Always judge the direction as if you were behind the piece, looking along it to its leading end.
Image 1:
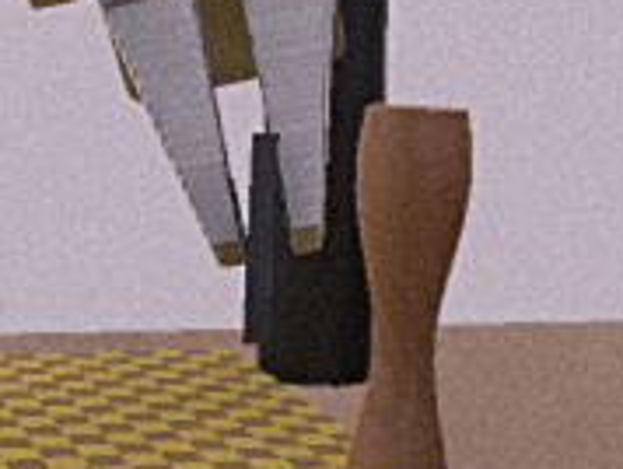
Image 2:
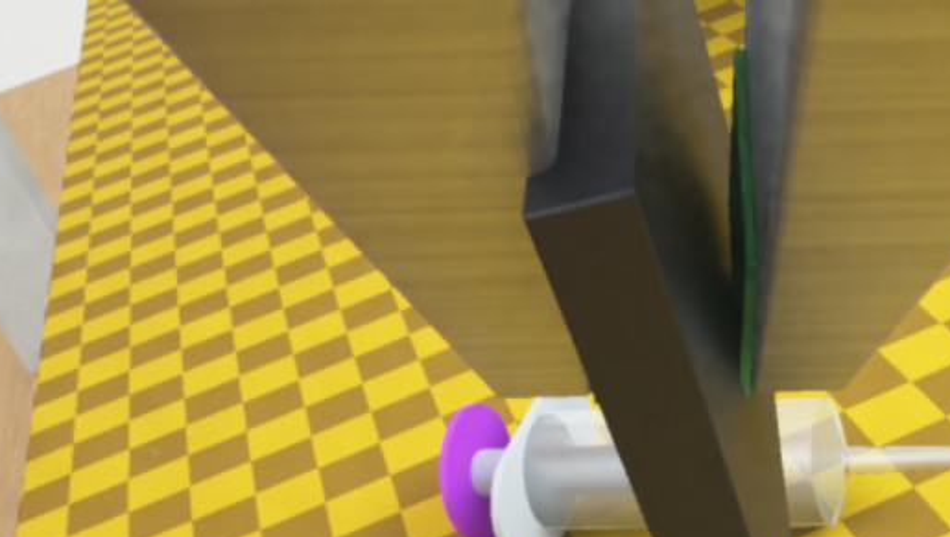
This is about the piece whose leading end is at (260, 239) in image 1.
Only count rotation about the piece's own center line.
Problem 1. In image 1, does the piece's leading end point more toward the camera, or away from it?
toward
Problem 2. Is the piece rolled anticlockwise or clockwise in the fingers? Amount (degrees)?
anticlockwise, 14°
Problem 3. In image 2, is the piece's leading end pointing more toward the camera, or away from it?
away
